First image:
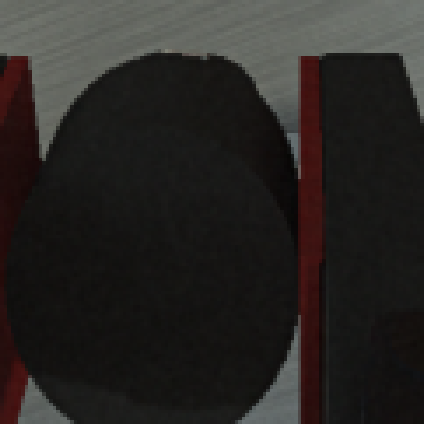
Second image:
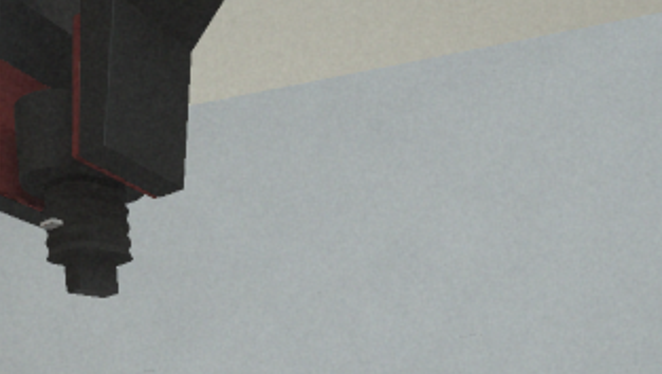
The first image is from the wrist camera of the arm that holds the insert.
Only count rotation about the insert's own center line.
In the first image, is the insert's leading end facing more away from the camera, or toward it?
Away
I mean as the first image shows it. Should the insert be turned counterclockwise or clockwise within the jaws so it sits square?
Counterclockwise
